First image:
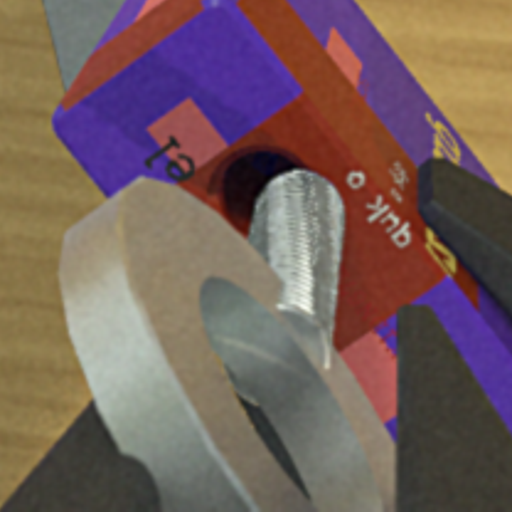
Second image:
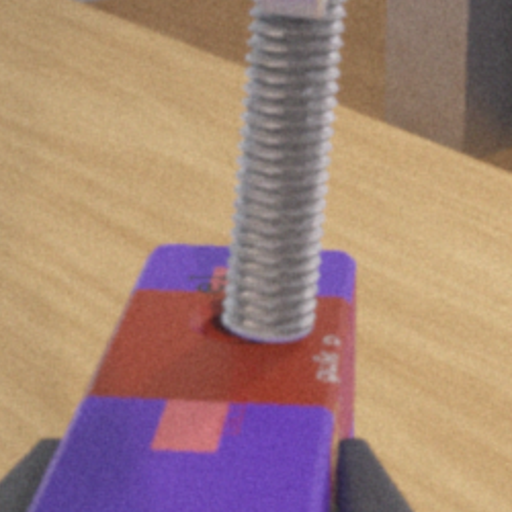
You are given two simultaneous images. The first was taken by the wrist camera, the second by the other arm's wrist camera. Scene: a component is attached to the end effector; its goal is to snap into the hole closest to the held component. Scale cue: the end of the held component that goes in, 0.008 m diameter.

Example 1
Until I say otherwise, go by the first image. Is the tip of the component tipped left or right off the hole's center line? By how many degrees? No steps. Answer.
Left, 1 deg
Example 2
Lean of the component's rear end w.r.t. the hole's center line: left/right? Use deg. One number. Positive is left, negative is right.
-1
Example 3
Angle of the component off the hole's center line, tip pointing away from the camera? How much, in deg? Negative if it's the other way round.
5
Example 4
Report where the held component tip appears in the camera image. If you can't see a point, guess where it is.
(300,213)
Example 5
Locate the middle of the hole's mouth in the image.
(263,198)
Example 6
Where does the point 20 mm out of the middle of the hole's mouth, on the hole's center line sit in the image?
(234,295)
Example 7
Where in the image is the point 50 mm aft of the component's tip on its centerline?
(258,455)
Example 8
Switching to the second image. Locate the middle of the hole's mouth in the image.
(246,319)
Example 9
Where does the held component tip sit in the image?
(267,324)
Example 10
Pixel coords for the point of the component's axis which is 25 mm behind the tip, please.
(294,42)
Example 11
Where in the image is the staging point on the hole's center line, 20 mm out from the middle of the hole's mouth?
(246,101)
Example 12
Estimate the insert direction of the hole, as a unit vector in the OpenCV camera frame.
[-0.01, 0.97, 0.24]
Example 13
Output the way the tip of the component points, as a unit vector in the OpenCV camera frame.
[-0.10, 0.97, 0.21]
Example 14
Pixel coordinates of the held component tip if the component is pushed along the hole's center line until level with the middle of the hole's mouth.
(267,333)
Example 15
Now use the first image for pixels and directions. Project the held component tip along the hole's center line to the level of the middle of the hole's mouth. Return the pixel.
(301,209)
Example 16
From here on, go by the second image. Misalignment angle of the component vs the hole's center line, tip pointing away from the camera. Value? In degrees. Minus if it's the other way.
-2
